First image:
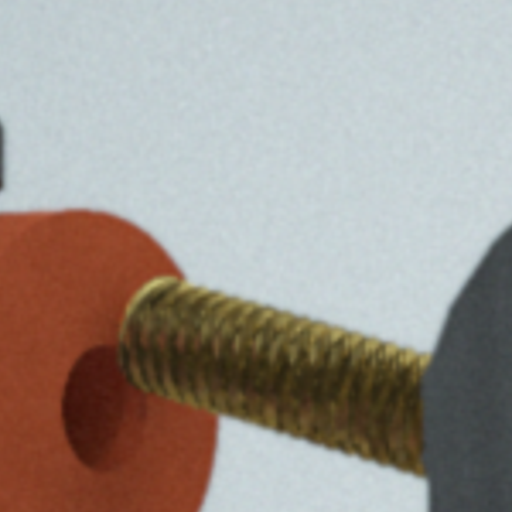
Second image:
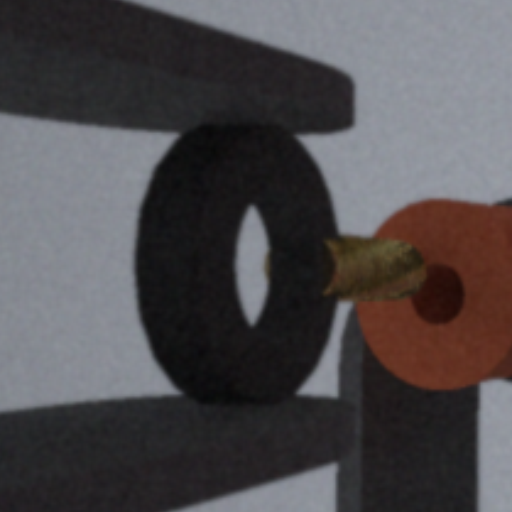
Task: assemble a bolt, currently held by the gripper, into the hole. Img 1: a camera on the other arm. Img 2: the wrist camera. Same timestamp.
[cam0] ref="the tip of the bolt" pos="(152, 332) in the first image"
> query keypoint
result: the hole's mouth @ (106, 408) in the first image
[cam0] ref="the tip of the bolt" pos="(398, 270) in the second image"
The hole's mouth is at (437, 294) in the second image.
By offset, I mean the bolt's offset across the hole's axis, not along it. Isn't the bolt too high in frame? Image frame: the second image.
Yes

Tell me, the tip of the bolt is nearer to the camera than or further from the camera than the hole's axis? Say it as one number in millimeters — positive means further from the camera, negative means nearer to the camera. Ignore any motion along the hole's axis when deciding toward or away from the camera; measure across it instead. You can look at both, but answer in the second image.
3.8

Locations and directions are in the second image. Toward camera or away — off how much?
3.8 mm away from the camera.

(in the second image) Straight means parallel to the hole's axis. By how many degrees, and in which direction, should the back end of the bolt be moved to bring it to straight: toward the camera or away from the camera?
15.6°, away from the camera

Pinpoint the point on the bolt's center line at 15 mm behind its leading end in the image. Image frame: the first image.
(419, 414)

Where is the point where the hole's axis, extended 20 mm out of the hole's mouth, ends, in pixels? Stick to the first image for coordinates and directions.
(492, 410)

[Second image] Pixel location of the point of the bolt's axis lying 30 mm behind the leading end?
(224, 264)

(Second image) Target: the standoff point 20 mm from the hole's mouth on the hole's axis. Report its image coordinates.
(283, 300)

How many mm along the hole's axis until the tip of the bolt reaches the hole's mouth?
0.9 mm

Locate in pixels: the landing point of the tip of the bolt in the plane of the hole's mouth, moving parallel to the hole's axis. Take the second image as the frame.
(404, 270)

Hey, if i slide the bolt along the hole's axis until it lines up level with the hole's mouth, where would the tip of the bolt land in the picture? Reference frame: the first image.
(137, 332)
